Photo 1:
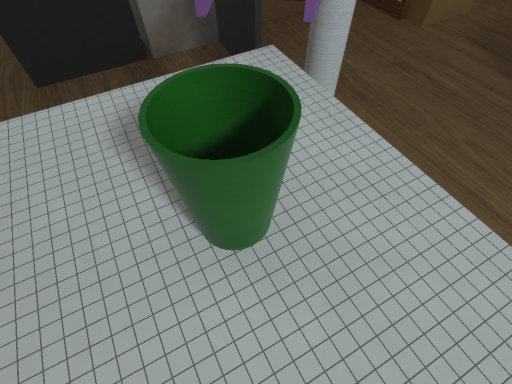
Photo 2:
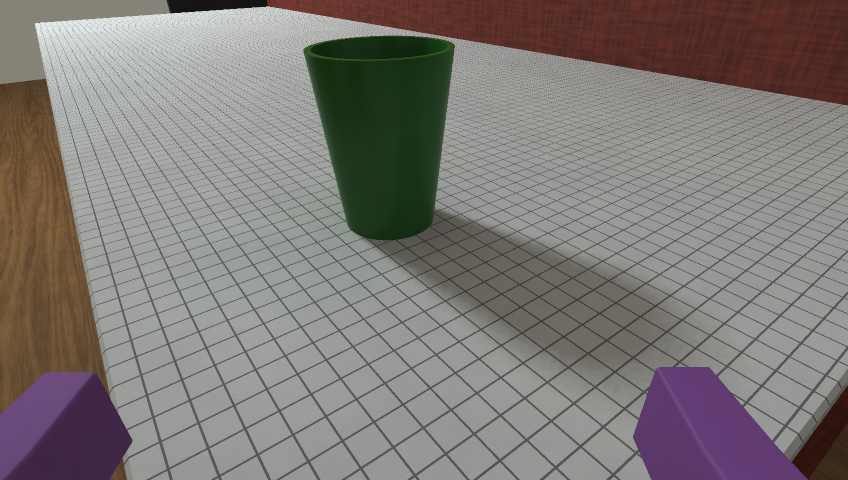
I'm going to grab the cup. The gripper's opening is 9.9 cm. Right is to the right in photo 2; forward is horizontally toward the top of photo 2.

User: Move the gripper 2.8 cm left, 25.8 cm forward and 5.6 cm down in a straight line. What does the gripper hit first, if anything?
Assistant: The table
